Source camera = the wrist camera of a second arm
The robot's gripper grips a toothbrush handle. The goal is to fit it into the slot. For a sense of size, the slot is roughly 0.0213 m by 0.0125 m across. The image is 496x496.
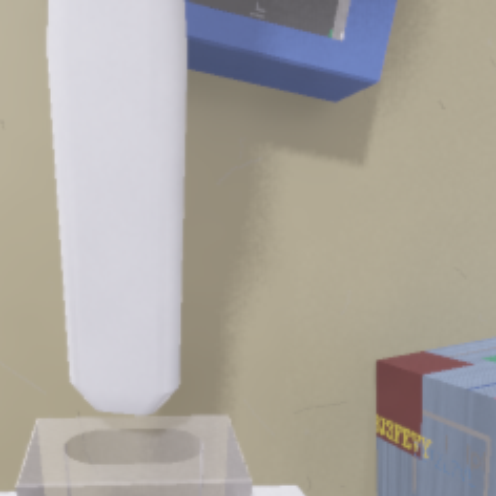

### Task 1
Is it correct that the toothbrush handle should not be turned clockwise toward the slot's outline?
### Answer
Yes

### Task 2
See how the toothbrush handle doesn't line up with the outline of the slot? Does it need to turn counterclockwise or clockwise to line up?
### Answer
counterclockwise

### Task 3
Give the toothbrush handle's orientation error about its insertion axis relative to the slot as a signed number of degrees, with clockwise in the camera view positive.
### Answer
15°

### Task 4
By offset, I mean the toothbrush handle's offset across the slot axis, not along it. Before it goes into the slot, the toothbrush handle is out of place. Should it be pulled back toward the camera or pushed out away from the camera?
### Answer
Pulled back

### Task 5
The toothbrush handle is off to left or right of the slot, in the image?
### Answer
Left
